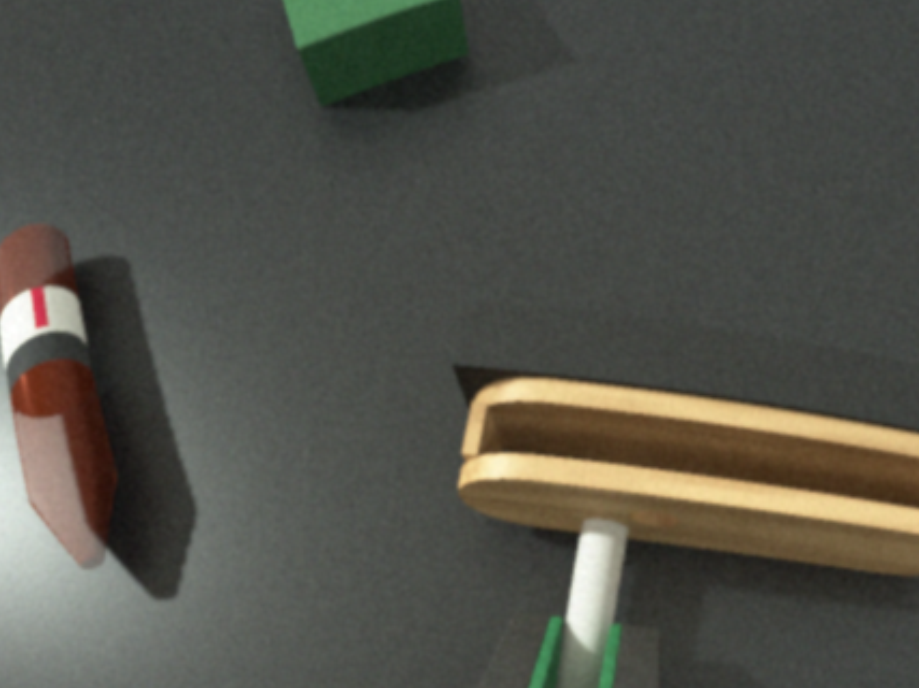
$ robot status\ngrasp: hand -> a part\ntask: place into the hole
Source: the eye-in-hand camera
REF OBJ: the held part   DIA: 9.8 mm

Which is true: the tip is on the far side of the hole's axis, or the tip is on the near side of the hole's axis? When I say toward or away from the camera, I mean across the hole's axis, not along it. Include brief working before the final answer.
Tip at (605, 525), hole at (654, 518)
Gap along the axis ≈ 0.4 mm
Pushed straight in, it lands at (605, 523)
Its miss has a component of 11.6 px to the far side
Scale that way ≈ 1.28 px/mm
Offset = 11.6 / 1.28 = 9.1 mm
Answer: far side
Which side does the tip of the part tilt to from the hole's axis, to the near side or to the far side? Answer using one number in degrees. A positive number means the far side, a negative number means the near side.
-2
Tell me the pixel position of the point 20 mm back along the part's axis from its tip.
(590, 615)
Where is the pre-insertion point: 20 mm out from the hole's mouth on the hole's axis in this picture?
(642, 613)
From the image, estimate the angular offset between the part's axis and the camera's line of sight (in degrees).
77
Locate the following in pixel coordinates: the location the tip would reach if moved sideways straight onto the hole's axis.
(654, 520)
